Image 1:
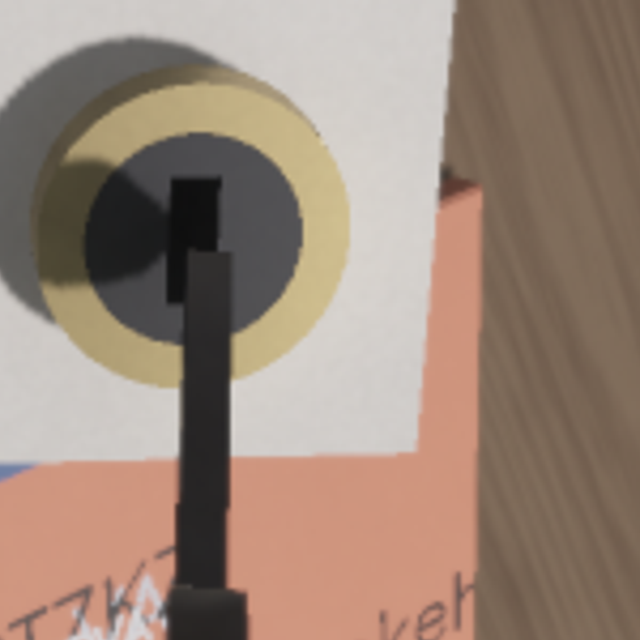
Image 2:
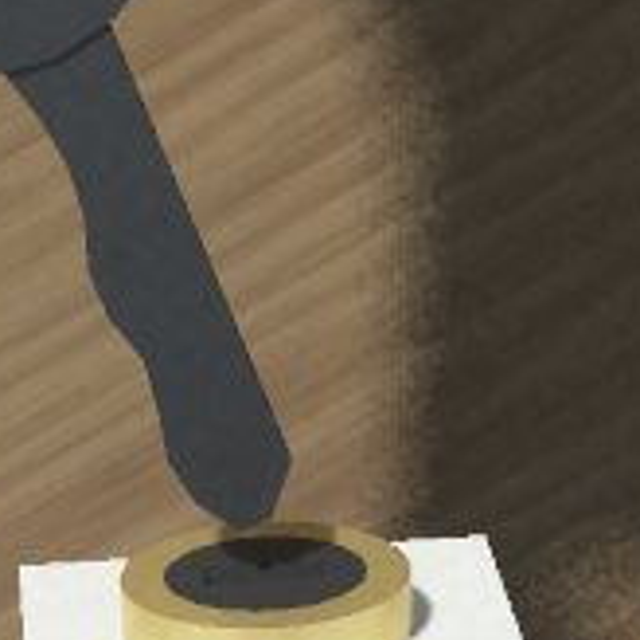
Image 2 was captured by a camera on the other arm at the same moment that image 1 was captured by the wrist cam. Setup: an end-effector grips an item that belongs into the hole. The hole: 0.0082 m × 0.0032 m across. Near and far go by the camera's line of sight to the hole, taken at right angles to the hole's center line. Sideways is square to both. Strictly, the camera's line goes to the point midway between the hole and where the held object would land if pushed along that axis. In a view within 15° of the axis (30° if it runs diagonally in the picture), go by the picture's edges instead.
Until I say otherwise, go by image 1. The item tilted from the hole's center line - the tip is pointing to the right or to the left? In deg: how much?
Right, 15°

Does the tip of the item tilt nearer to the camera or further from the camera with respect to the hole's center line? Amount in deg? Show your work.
Tip at [207, 269]
20 mm back along its center line: [201, 497]
If it were straight, that would be at [255, 388]
The difference has a component of 90.8 px further from the camera
At about 16.52 px/mm, that's 90.8 / 16.52 = 5.5 mm
Its back end leans asin(5.5 / 20) = 16° that way, so its tip points nearer to the camera
Final answer: Nearer, 16°

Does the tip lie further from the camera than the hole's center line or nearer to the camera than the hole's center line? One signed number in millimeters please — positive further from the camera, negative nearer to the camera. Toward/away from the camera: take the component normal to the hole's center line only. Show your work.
Image 1: tip at [207, 269], hole at [193, 240]
Image 2: tip at [254, 521], hole at [265, 573]
Let g be the gap along the axis, d the offset away from image 1's camera, and s the offset to the right in image 1
s ≈ 0.2 mm
In image 1 it looks 2.0 mm out along the axis: 0.34 g + 0.94 d = 2.0
In image 2 it looks 3.4 mm out along the axis: 0.93 g - 0.16 d - 0.32 s = 3.4
Solving: g = 3.9 mm, d = 0.7 mm
Final answer: +0.7
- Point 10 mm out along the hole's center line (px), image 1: [214, 294]
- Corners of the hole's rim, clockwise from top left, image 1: [170, 177], [221, 175], [215, 303], [165, 304]
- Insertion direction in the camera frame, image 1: [-0.02, -0.48, 0.88]
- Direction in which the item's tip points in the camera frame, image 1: [0.10, -0.75, 0.65]
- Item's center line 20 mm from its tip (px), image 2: [134, 237]
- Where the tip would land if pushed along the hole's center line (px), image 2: [256, 576]
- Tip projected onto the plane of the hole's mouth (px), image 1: [199, 250]

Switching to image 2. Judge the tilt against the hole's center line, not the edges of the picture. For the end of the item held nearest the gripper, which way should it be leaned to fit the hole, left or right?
right

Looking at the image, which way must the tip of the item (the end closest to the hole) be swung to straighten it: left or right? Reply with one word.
left

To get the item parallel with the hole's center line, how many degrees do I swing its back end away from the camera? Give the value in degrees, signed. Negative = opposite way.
-6
